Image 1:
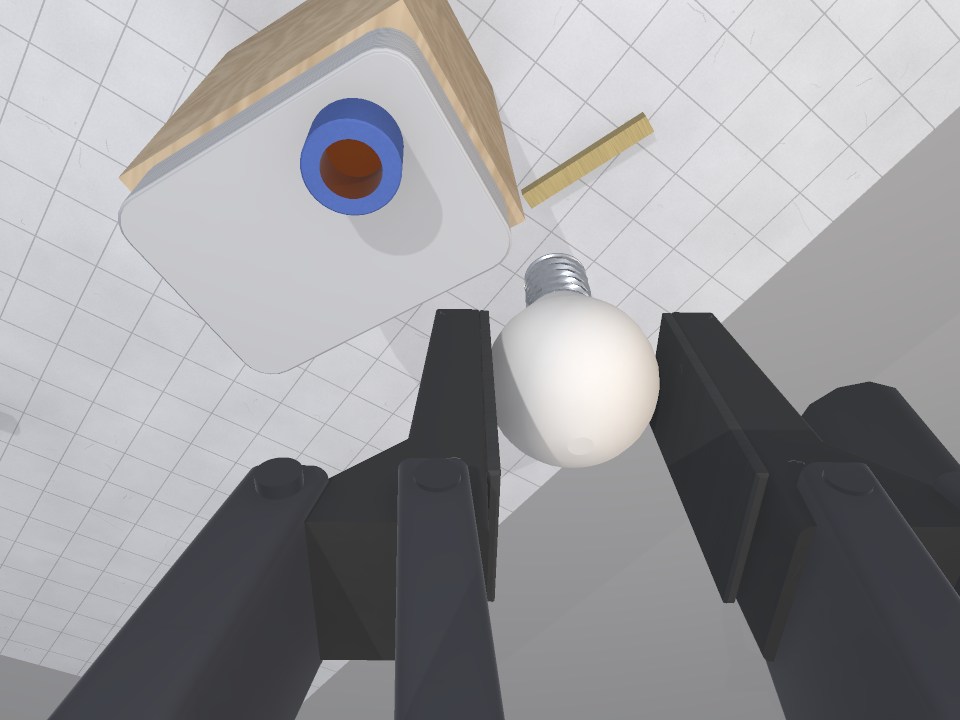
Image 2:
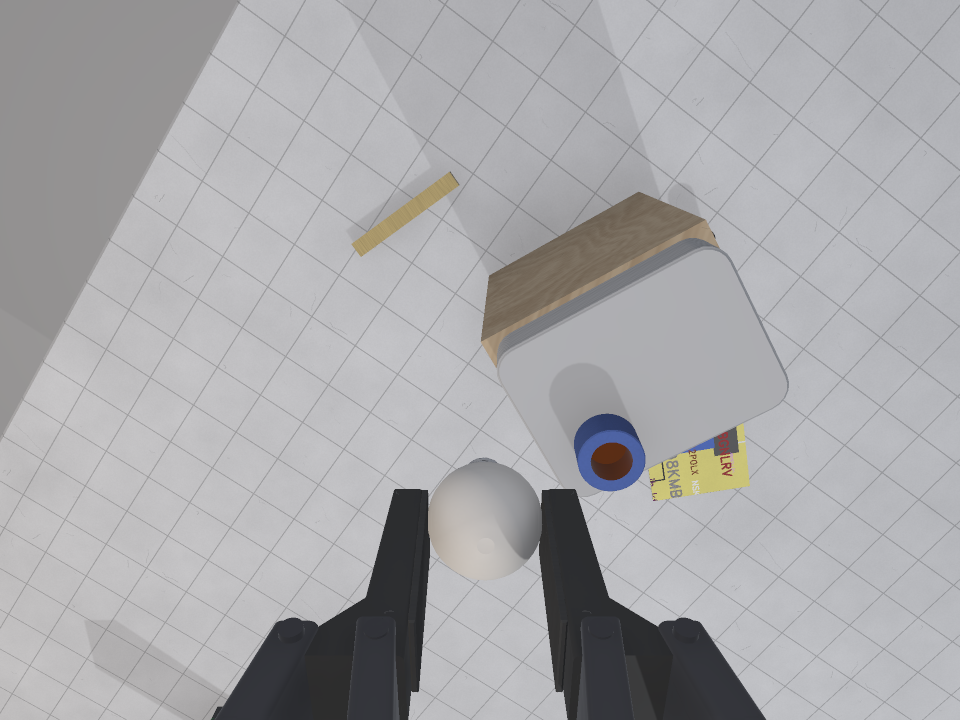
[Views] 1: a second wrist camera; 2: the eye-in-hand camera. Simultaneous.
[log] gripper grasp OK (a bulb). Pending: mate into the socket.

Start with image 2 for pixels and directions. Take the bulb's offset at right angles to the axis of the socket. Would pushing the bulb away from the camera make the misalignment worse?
No

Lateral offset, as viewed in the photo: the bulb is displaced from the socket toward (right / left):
Left

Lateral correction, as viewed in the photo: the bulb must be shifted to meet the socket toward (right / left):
Right

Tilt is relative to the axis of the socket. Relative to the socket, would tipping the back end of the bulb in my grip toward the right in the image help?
No

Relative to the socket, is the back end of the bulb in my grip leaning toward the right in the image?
Yes

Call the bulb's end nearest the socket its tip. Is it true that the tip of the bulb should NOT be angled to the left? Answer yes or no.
yes

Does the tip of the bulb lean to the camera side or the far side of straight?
It leans to the far side, by 5°.

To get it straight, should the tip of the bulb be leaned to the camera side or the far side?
Lean it 5° to the camera side.
